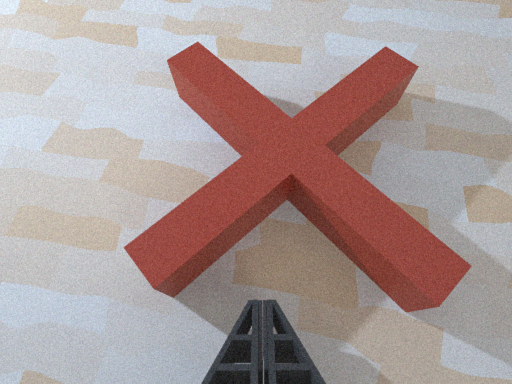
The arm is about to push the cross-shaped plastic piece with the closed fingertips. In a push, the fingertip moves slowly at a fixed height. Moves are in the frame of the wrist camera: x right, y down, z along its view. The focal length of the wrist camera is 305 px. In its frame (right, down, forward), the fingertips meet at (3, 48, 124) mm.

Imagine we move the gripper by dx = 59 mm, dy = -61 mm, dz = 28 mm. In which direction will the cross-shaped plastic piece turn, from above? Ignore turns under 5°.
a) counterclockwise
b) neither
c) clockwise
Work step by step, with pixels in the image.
The push goes from (262, 309) to (380, 166).
In the image, it goes mostly up.
The center of mass is at (289, 160).
The push's line passes right of the center of mass.
Pushing up, right of the center of mass, turns it counterclockwise.
Answer: a
